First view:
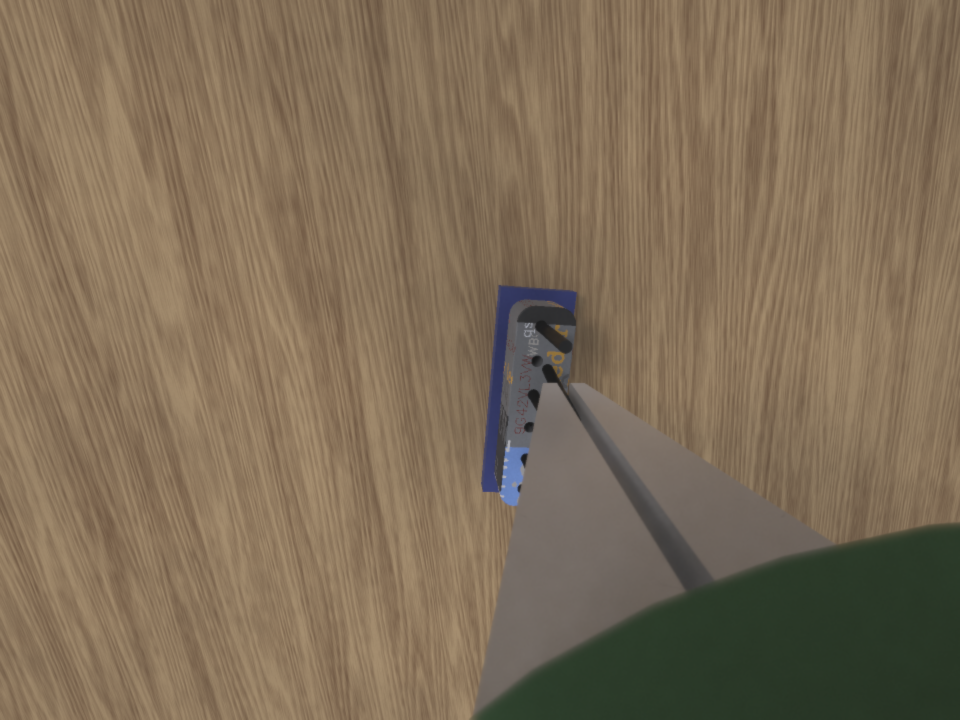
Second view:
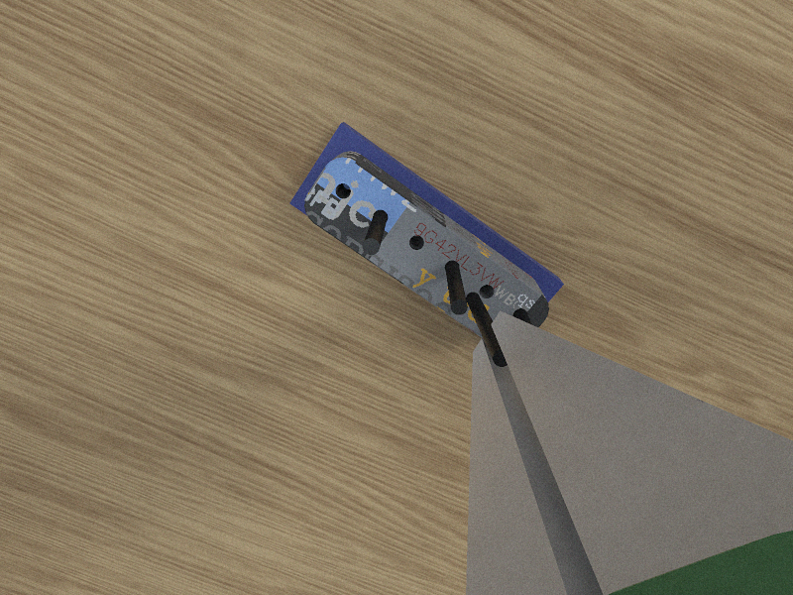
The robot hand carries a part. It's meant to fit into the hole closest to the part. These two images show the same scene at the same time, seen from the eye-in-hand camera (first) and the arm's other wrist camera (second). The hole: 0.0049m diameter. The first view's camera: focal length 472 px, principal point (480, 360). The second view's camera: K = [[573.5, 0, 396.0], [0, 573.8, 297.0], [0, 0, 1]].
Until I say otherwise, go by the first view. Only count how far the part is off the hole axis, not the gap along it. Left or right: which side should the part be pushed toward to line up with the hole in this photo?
left
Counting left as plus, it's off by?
-4 mm
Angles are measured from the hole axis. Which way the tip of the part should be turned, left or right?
It should be turned to the left.
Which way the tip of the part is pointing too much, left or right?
It points too much to the right.
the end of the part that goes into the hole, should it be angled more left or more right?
left
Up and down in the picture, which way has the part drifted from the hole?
Down
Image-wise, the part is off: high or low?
Low
